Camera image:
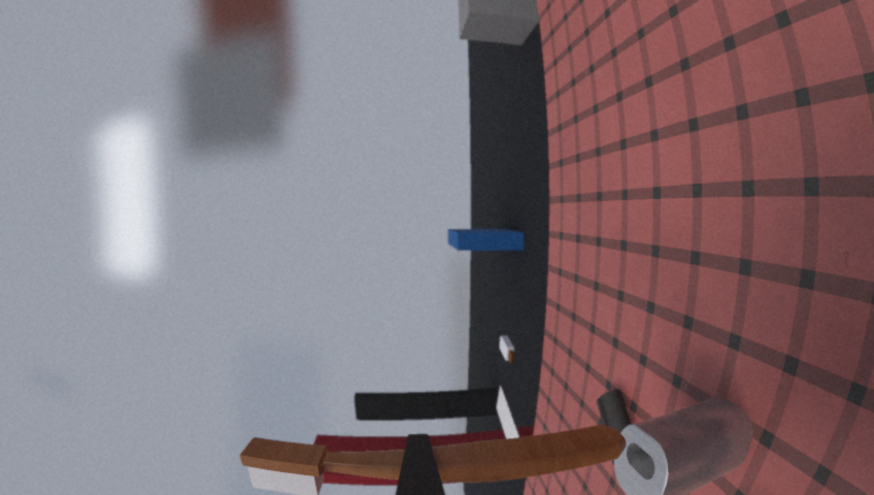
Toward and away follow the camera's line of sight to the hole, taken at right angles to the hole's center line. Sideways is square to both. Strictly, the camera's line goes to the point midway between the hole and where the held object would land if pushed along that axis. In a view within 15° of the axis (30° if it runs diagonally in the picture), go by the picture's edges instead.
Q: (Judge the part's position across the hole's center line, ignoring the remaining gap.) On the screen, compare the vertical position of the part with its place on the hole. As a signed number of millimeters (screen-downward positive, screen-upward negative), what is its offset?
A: -9.7 mm
